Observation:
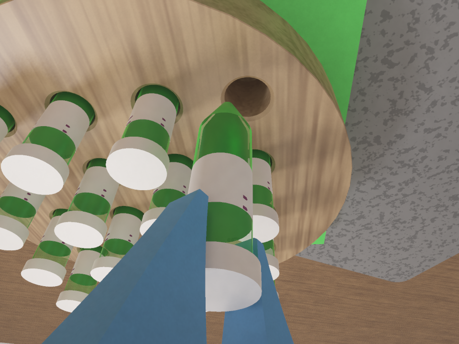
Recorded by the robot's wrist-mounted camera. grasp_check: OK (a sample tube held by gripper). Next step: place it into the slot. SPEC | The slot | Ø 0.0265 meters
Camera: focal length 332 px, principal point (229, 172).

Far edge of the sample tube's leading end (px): (227, 111)
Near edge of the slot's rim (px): (248, 79)
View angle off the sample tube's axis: 35°
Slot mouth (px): (247, 99)
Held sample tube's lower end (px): (227, 106)
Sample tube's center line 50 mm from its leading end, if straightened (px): (222, 182)
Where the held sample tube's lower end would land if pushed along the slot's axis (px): (229, 80)
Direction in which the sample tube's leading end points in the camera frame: [0.04, -0.71, 0.70]
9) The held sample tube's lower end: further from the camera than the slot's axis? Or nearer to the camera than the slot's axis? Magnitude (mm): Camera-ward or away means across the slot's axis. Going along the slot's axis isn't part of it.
Nearer, 12.3 mm
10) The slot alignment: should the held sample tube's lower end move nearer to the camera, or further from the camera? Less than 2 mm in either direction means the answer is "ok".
Further
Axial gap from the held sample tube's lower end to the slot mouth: 24.6 mm
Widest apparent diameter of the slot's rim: 47 px
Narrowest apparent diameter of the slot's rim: 39 px
